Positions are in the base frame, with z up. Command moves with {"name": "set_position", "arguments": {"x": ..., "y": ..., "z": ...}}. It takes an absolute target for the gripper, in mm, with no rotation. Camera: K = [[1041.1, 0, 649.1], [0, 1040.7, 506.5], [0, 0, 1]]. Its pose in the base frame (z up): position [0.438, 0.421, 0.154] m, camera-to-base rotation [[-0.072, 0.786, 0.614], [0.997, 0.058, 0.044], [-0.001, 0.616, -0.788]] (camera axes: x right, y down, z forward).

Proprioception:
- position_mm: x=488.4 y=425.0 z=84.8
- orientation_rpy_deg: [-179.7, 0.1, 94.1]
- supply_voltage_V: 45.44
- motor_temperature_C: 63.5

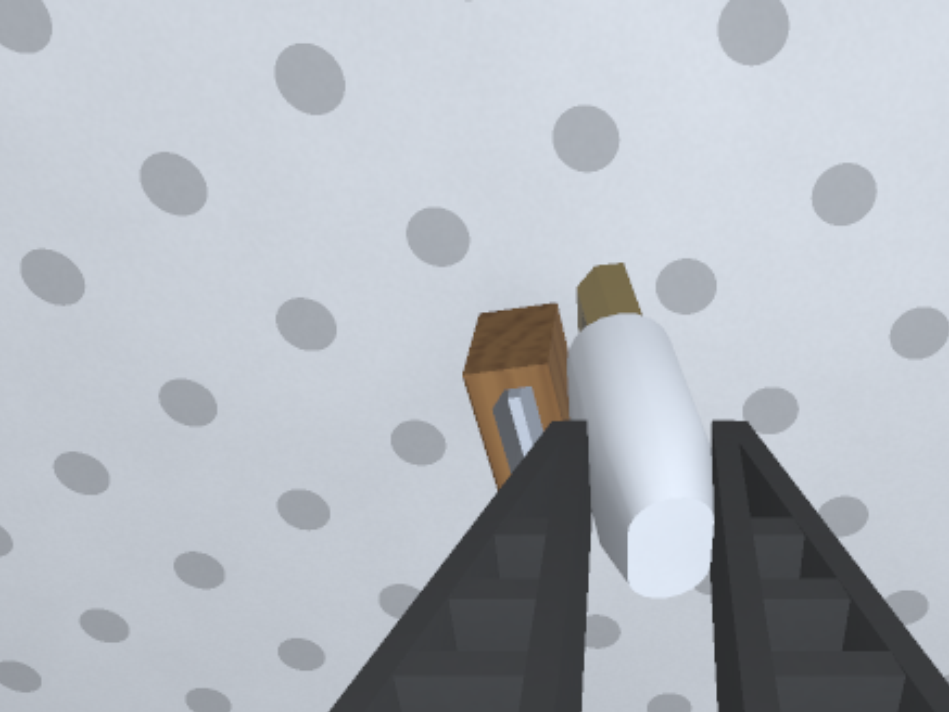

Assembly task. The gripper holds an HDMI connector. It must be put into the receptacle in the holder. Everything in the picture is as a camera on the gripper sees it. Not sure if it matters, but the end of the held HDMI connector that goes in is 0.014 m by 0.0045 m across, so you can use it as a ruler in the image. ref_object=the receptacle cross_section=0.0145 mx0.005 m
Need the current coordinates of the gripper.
x=488.4 y=425.0 z=84.8

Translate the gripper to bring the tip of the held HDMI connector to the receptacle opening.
{"name": "set_position", "arguments": {"x": 507.6, "y": 416.9, "z": 77.9}}
